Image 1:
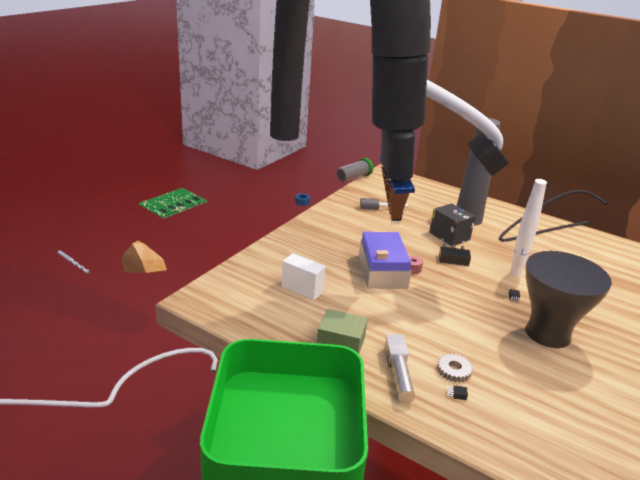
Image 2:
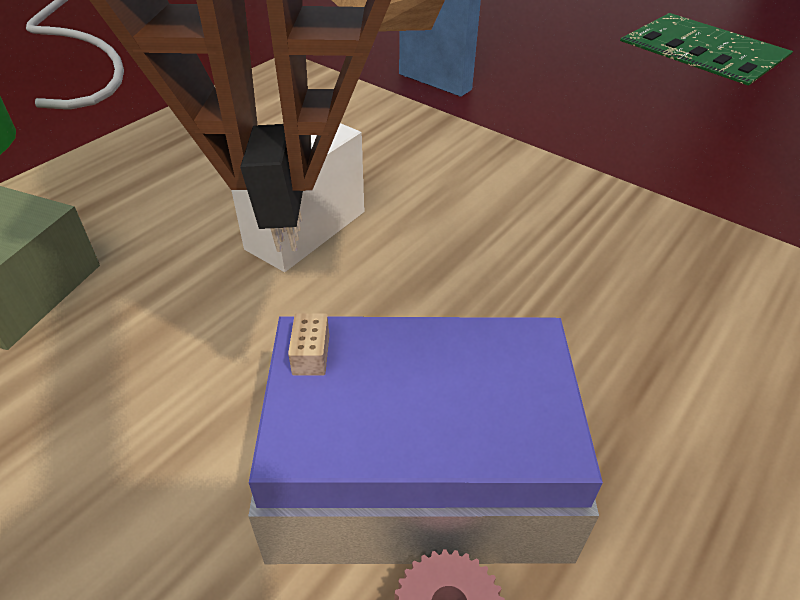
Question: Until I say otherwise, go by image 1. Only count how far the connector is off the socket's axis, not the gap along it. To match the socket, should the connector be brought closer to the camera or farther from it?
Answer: Closer
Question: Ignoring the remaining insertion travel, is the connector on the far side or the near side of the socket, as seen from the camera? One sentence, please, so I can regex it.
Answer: It is on the far side.
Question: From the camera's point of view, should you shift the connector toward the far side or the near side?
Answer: The near side
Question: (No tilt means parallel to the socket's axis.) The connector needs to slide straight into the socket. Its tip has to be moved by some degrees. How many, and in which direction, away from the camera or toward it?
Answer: 4.2 degrees, toward the camera.
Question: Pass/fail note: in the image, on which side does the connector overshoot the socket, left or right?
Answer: Right
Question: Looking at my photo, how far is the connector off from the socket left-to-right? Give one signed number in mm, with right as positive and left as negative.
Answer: +9.1 mm
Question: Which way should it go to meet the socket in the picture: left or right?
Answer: Left
